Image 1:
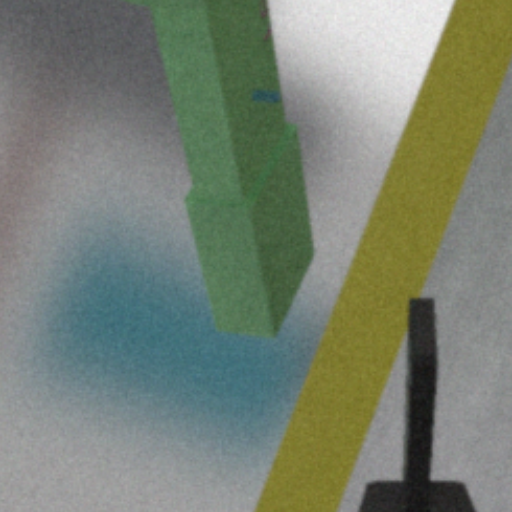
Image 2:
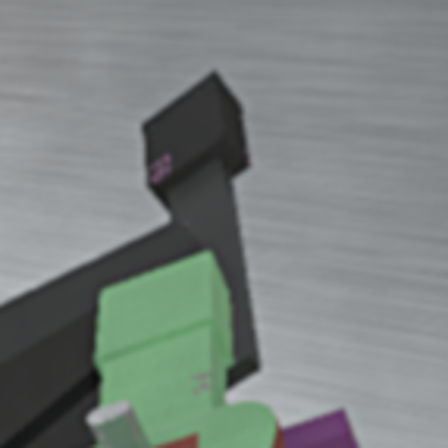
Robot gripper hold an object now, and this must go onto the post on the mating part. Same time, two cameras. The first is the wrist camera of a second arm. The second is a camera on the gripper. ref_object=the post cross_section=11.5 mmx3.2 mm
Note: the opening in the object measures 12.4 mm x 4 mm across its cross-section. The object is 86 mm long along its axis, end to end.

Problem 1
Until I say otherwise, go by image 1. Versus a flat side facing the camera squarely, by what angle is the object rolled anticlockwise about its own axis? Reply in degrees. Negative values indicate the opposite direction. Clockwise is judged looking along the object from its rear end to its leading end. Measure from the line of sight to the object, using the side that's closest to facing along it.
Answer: -26

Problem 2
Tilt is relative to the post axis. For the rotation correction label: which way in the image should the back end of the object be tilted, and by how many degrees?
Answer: Right, 4°

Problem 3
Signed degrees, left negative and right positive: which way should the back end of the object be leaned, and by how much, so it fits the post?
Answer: +4°

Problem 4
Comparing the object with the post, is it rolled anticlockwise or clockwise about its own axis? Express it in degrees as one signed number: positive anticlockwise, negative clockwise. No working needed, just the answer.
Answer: -15

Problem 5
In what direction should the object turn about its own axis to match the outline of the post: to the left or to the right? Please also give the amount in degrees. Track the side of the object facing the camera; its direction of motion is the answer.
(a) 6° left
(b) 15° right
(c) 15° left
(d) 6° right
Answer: b

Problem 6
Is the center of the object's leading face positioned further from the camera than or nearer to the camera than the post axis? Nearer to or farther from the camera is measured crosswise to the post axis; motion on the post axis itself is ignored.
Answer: further

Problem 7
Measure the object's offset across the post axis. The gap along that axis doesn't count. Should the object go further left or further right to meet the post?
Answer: right

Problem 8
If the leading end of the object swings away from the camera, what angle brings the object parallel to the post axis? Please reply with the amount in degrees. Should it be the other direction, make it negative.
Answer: 0
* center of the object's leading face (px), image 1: (267, 292)
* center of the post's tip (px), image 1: (423, 324)
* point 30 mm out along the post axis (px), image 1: (435, 86)
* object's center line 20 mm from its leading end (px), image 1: (239, 141)
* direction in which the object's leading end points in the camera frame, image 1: [0.07, 0.66, 0.75]
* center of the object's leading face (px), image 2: (165, 293)
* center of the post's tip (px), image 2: (223, 387)
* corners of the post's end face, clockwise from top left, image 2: (191, 401), (248, 365), (255, 372), (197, 408)
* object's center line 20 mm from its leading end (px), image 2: (163, 371)
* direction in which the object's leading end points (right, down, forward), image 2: [0.04, -0.62, 0.79]
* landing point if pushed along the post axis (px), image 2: (164, 284)
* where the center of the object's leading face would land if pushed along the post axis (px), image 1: (269, 306)

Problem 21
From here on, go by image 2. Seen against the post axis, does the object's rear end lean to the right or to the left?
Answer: left
